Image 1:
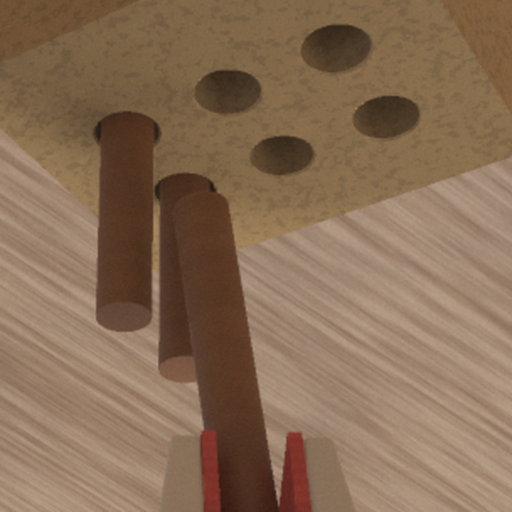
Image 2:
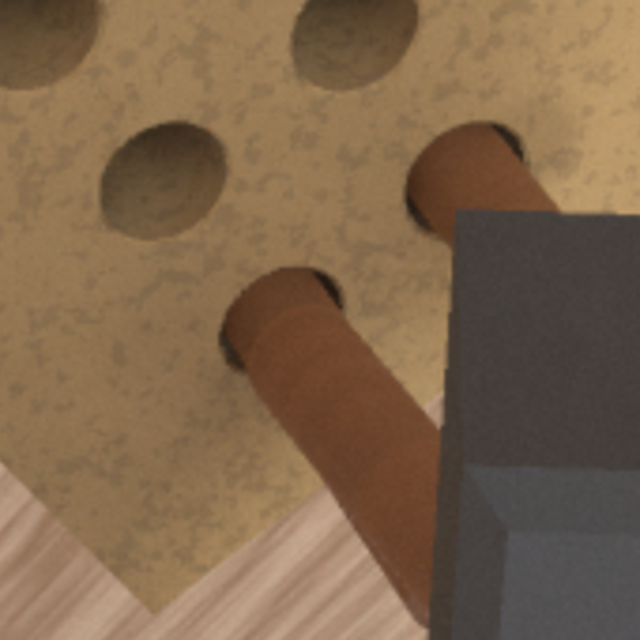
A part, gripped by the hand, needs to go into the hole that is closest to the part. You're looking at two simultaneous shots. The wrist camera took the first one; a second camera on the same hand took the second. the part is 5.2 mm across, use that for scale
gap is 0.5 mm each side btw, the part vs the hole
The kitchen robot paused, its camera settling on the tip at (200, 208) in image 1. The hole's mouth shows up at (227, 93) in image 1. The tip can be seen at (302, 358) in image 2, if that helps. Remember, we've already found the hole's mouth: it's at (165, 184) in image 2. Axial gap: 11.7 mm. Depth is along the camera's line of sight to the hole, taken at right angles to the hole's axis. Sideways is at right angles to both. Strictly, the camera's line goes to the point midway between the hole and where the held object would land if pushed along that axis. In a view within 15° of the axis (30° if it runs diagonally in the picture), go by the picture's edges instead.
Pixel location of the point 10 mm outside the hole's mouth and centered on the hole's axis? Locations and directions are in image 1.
(228, 179)

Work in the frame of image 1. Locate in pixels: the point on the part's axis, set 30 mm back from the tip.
(245, 499)

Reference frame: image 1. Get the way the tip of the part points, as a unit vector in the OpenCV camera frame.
[-0.09, -0.89, 0.44]

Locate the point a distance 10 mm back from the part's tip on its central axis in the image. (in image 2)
(389, 465)

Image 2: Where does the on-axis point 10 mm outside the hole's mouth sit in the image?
(243, 301)

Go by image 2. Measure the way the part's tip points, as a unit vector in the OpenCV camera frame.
[-0.36, -0.52, 0.77]

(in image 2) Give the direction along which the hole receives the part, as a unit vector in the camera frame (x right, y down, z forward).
[-0.37, -0.62, 0.69]

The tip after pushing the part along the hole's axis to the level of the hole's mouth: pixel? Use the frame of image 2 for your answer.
(208, 220)

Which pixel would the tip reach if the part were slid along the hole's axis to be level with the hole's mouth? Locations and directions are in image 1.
(199, 108)

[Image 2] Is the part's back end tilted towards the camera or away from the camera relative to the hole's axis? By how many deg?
towards, 6°

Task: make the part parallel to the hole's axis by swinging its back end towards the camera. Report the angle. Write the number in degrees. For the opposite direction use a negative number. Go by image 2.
-6

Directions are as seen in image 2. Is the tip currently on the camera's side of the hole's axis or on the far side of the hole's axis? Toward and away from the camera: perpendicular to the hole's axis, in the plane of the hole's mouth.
far side

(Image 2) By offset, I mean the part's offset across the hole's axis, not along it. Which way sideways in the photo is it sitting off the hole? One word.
right

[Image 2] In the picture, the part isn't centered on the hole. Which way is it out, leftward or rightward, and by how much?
Rightward, 1 mm
